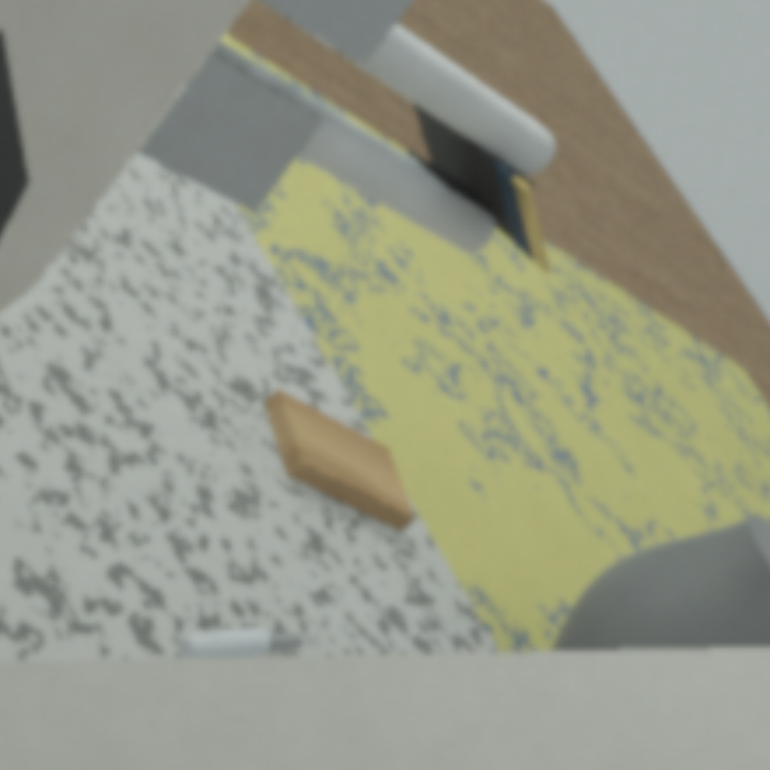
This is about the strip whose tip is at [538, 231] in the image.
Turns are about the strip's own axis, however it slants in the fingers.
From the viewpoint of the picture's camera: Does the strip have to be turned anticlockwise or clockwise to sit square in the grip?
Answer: Anticlockwise
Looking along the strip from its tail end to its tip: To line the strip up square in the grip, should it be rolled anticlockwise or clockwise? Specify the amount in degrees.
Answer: Clockwise, 30°
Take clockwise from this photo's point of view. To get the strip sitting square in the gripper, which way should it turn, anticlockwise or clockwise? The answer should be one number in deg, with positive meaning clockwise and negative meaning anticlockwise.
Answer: -30
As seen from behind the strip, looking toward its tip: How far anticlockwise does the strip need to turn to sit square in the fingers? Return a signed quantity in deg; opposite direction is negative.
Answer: -30
